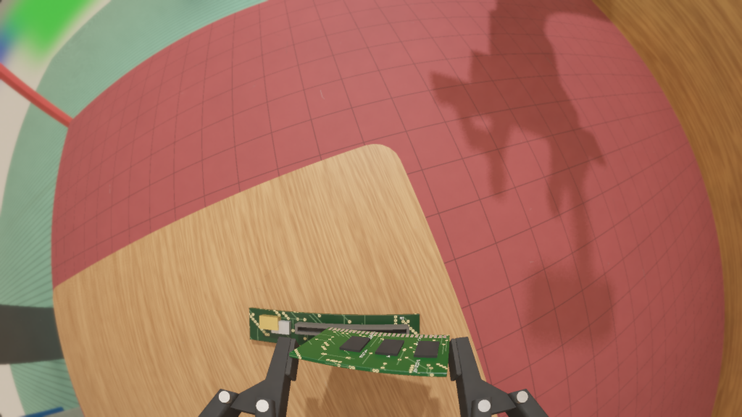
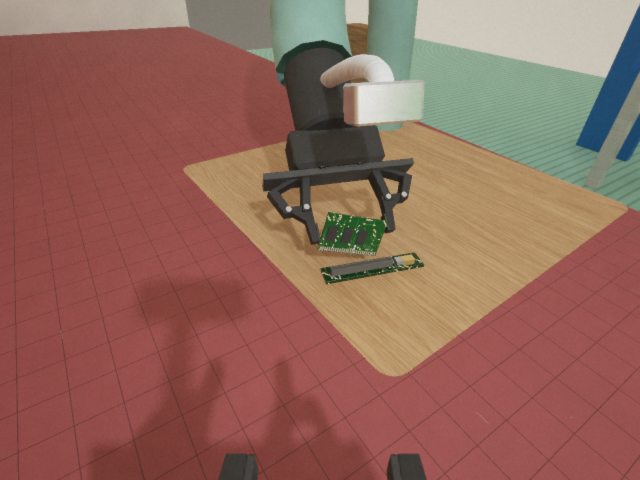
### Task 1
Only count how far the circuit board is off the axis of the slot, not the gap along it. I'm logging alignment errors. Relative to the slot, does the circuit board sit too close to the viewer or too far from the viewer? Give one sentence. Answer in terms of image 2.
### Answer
It sits too close to the viewer.

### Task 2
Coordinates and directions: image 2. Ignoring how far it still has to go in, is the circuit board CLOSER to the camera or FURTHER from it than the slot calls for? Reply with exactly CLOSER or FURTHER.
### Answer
CLOSER

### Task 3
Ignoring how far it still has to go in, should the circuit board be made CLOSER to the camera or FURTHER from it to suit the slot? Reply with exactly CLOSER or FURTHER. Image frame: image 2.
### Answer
FURTHER

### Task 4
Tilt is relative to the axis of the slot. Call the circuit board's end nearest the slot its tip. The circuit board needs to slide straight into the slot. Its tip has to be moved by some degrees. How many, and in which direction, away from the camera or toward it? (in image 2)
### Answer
14 degrees, away from the camera.

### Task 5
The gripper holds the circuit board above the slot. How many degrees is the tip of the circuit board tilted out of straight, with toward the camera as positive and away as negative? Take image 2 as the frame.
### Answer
+14°

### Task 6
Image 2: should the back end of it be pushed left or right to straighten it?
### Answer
left

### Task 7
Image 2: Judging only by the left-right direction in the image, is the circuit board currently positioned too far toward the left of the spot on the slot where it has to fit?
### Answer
Yes

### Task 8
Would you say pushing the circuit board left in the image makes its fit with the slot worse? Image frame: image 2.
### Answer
Yes

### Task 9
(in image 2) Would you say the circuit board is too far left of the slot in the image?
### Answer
Yes
